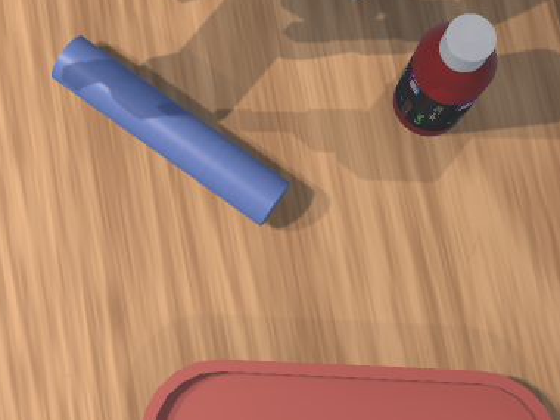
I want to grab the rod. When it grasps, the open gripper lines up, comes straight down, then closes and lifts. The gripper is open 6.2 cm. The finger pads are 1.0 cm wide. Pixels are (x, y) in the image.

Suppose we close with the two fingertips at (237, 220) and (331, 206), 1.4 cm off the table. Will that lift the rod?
No
